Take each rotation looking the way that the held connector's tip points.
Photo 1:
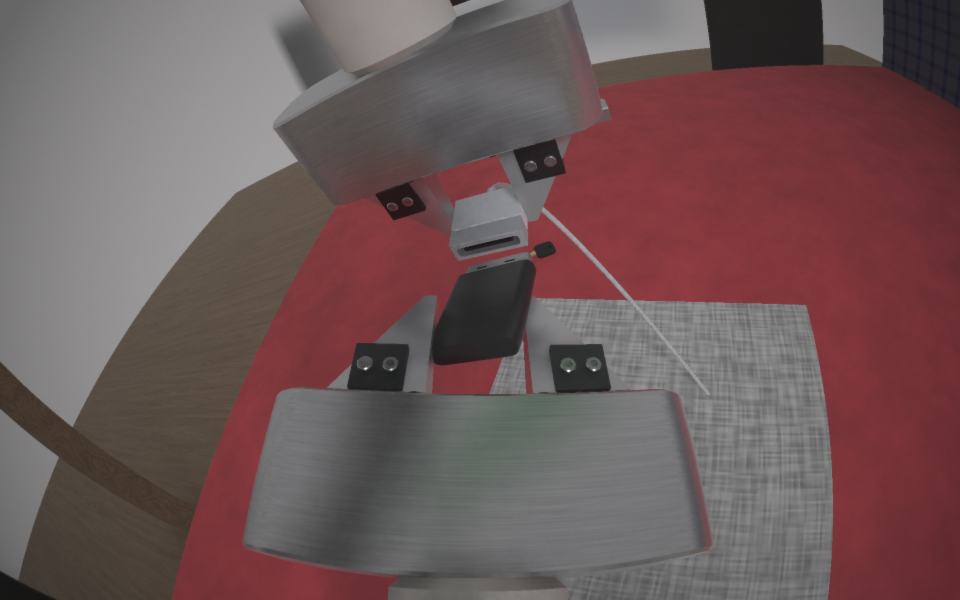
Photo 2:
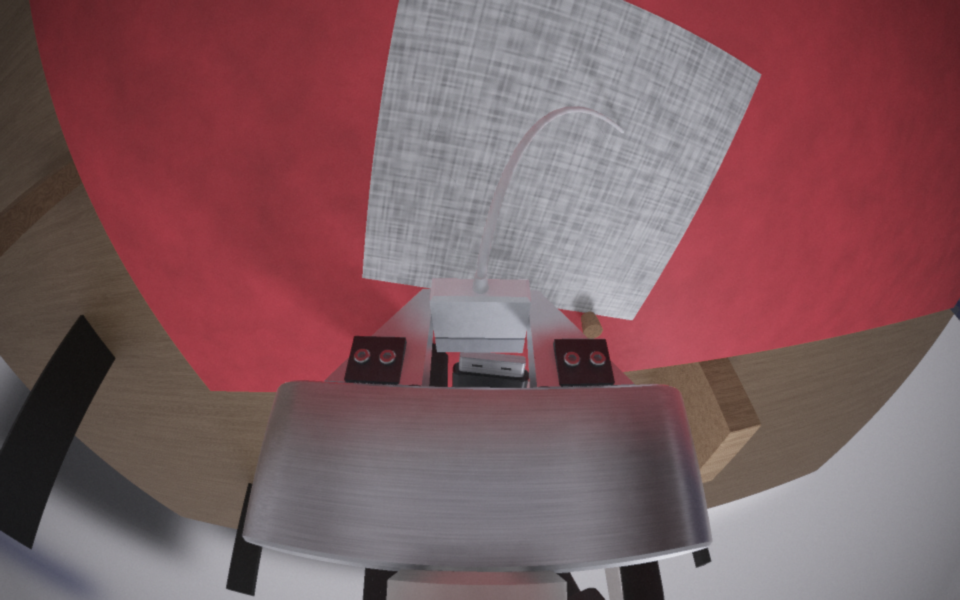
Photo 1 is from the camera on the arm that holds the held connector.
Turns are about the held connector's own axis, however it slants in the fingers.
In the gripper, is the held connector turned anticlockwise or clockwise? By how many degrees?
25° anticlockwise
